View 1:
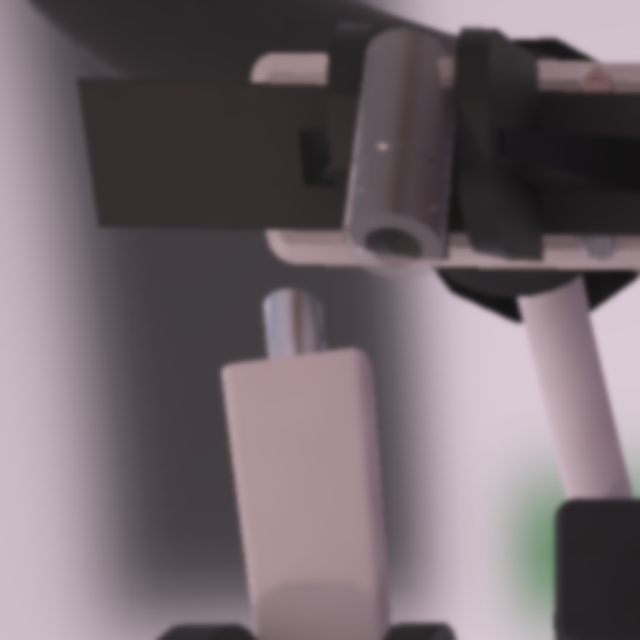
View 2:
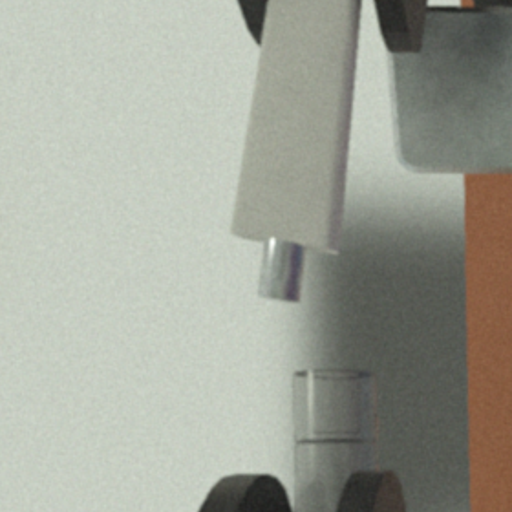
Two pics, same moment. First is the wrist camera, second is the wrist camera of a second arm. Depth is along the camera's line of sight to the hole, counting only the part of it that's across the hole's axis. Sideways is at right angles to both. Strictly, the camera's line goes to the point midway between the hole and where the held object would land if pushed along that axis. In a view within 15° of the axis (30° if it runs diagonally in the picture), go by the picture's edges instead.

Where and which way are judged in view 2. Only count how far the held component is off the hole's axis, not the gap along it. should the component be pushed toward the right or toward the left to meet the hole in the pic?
toward the right

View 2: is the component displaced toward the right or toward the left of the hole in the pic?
toward the left

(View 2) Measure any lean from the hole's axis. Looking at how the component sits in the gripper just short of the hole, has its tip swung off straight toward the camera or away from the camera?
Its tip has swung 8° away from the camera.

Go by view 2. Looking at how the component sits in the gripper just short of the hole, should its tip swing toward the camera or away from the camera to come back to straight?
Its tip should swing 8° toward the camera.

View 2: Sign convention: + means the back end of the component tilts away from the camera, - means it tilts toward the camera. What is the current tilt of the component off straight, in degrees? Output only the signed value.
-8

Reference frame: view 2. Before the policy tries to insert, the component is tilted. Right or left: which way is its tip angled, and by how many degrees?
Left, 8 degrees

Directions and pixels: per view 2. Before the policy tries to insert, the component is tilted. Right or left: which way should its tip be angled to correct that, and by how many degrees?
Right, 8 degrees

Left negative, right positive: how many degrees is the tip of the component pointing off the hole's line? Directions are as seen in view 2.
-8°

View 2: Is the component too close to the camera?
No.

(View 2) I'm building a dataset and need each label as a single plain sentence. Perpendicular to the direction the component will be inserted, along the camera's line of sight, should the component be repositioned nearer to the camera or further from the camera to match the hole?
It should be repositioned nearer to the camera.

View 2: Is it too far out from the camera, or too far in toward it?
Too far out from the camera, 5 mm.
